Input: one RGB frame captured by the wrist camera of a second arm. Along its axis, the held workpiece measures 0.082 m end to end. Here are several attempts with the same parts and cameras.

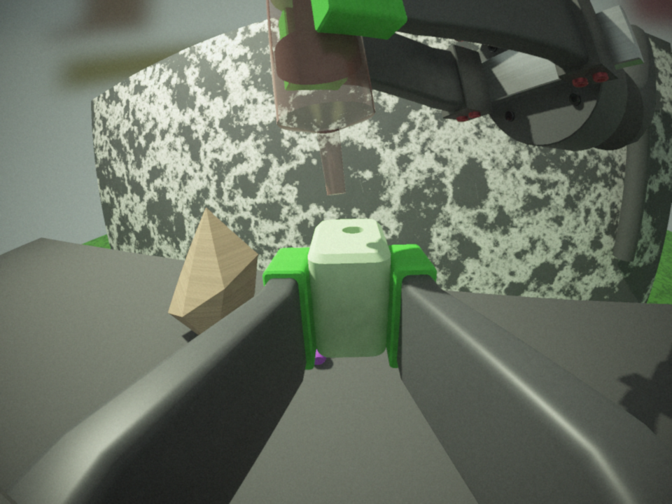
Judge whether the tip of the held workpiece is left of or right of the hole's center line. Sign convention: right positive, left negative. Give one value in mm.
-4
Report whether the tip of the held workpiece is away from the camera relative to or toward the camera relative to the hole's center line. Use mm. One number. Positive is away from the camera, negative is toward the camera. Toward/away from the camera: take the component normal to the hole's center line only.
-6
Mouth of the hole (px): (352, 229)
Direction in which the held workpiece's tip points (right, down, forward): [0.13, 0.98, 0.15]

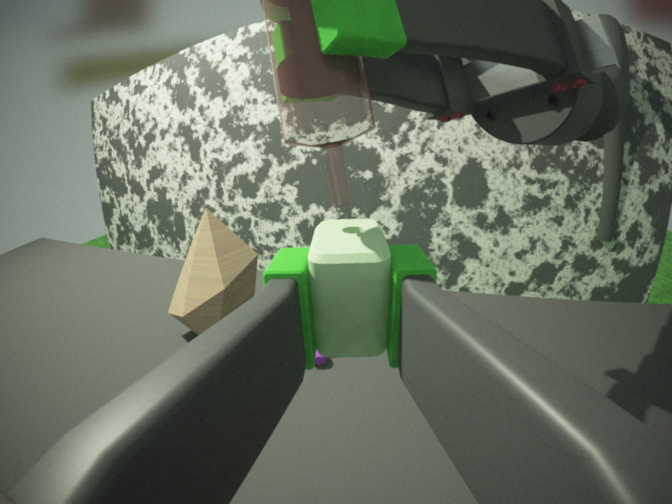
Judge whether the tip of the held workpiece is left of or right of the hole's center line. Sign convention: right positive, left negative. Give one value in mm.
-2
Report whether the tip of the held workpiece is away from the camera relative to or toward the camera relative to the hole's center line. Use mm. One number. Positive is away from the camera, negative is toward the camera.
-1
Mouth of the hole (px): (352, 229)
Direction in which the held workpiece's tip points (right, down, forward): [0.17, 0.97, 0.19]

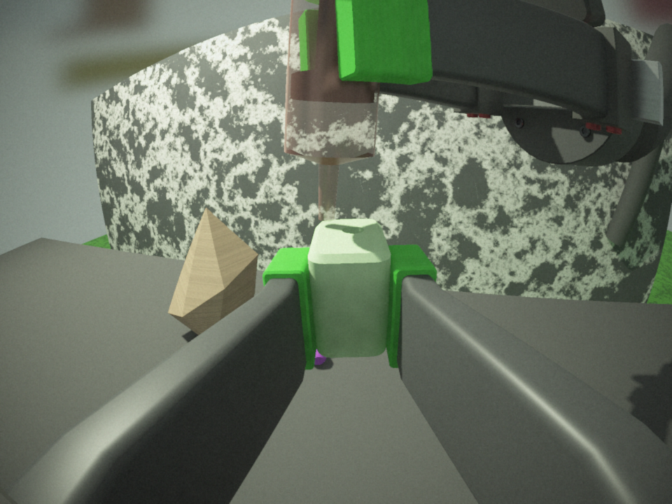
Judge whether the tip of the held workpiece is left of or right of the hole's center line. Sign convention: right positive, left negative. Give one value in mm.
-7
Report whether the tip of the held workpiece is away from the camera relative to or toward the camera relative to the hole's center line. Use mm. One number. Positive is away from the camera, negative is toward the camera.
5
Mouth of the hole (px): (352, 229)
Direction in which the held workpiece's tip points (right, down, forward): [-0.05, 0.91, 0.42]

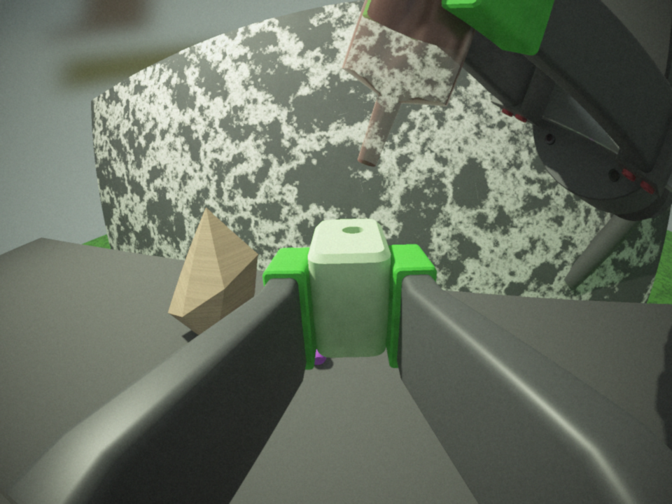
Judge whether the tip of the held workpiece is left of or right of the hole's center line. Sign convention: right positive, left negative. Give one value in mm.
4
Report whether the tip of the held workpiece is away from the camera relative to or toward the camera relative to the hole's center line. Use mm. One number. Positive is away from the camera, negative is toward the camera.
-7
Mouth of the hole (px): (352, 229)
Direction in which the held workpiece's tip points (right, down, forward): [-0.29, 0.81, 0.51]

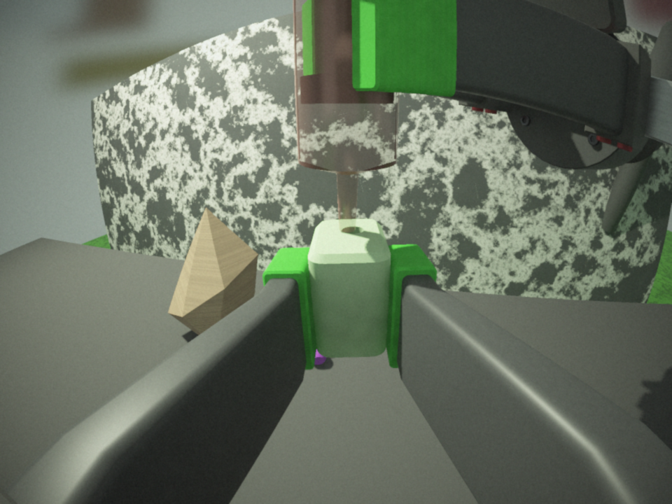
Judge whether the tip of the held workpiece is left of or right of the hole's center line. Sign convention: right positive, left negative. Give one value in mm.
-1
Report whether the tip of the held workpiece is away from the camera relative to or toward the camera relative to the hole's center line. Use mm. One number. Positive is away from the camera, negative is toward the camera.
0
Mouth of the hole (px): (352, 229)
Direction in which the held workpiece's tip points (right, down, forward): [0.01, 0.87, 0.49]
